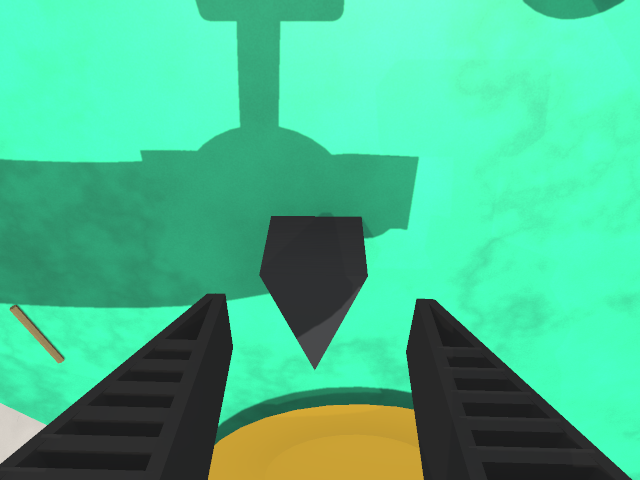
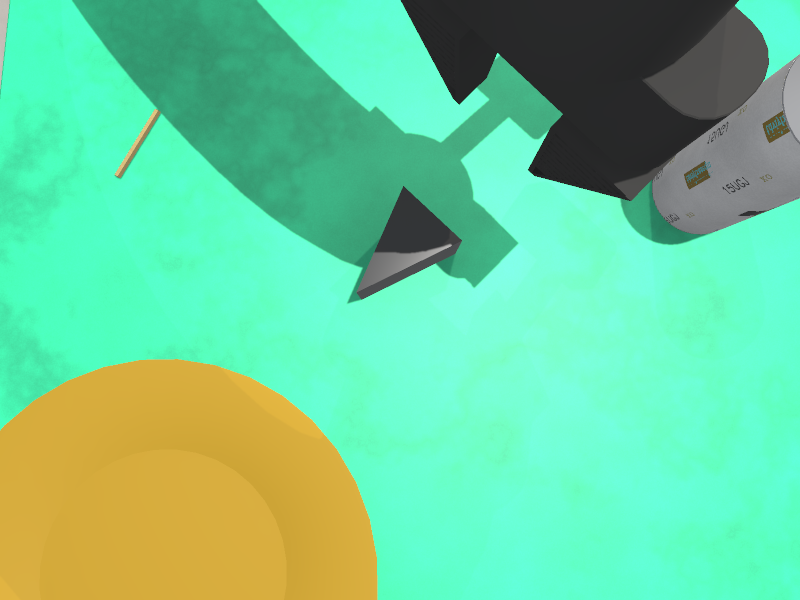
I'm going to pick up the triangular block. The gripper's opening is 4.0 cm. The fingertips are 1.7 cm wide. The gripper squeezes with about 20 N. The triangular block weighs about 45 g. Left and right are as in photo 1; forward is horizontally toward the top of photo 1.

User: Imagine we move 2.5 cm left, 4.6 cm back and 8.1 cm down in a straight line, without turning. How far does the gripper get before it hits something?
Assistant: About 7.3 cm
